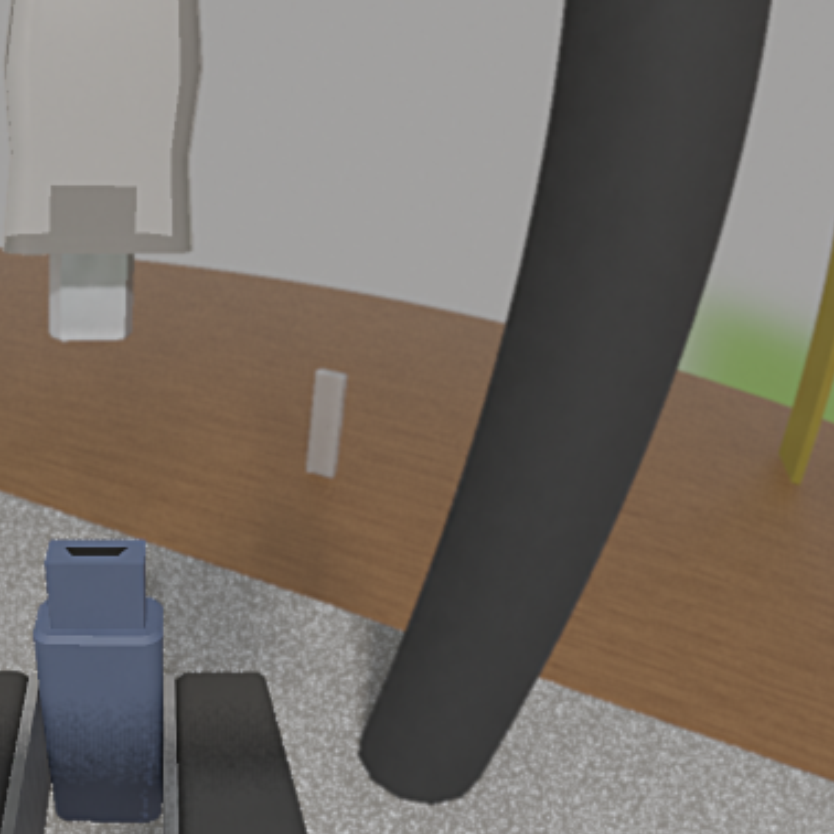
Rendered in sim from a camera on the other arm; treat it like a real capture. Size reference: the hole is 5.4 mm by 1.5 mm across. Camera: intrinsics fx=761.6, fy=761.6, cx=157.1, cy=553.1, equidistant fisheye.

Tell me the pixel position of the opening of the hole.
(95, 551)
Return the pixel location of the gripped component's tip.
(92, 337)
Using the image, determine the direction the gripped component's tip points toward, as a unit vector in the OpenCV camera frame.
[-0.04, 0.86, 0.51]
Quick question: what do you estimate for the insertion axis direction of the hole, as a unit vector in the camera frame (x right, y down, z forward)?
[0.00, 0.87, 0.50]
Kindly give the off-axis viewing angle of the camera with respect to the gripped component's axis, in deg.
75.3°
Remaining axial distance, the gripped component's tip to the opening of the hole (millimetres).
20.8 mm
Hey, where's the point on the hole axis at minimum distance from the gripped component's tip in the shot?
(86, 295)
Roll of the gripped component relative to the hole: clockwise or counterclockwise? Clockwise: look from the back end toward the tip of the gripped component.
counterclockwise
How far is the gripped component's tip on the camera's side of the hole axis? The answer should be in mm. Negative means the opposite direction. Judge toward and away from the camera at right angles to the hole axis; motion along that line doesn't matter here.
13.2
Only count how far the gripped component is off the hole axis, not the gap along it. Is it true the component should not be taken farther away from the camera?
No
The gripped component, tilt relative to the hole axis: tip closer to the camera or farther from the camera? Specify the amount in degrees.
farther, 1.3°
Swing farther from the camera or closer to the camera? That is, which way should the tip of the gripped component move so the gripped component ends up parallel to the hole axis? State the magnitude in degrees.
closer, 1.3°
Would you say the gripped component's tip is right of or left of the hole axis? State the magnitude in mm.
right, 0.3 mm
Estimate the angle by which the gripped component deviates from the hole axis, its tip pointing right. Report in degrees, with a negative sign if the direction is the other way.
-2.3
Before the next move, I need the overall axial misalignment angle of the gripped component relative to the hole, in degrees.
2.6°
